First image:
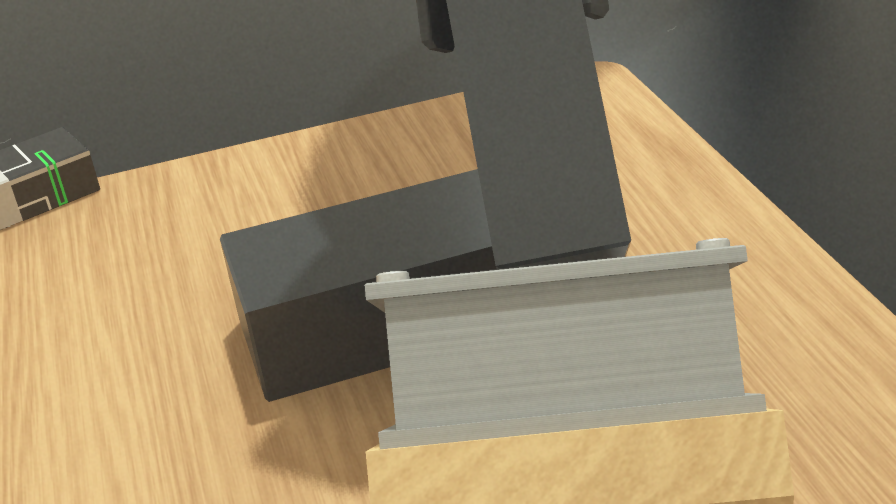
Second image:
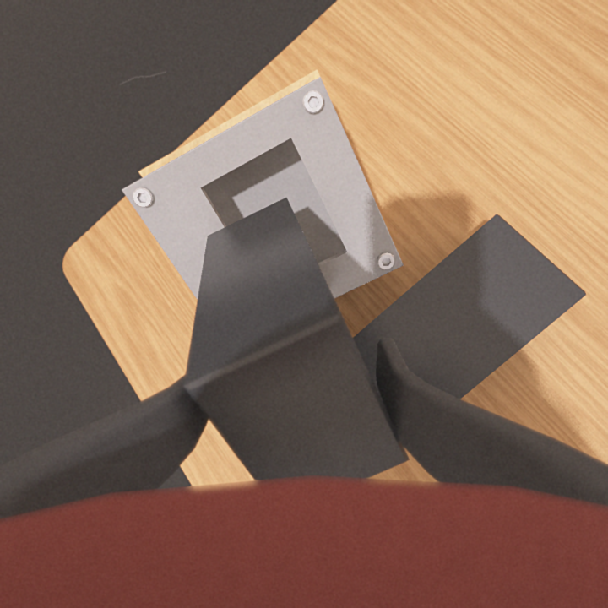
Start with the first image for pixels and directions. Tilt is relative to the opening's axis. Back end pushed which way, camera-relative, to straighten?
Toward the camera.
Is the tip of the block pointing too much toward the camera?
Yes
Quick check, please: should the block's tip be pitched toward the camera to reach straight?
No
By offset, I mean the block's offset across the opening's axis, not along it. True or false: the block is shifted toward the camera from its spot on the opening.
False
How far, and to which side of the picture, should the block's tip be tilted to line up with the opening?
5° to the left
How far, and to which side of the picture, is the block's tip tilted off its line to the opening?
5° to the right
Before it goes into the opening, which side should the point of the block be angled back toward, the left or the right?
It should be angled back toward the left.
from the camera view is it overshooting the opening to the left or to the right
to the right
